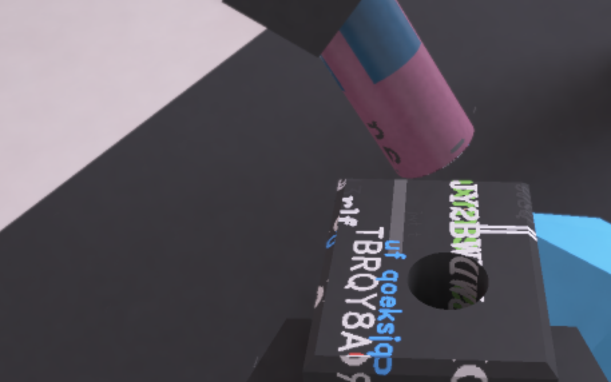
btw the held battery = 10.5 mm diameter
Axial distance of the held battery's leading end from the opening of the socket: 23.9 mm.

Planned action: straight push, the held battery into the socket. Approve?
No. Tilt the held battery's back end 30.1° right and 4.2° toward the camera, pivoting on its tip. Shift the held battery 2.0 mm right and 3.9 mm away from the camera. Then slide it straight in.
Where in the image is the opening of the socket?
(447, 279)
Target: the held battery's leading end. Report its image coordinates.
(435, 151)
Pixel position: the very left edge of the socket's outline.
(407, 278)
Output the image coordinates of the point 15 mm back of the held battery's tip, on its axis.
(370, 48)
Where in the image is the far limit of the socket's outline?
(448, 252)
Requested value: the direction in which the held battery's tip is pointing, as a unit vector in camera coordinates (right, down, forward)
[0.50, 0.79, 0.35]
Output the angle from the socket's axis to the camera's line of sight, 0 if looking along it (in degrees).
46.6°
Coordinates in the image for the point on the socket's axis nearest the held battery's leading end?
(452, 133)
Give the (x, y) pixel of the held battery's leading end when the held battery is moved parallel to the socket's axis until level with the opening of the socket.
(432, 299)
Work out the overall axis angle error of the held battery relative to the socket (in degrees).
30.4°
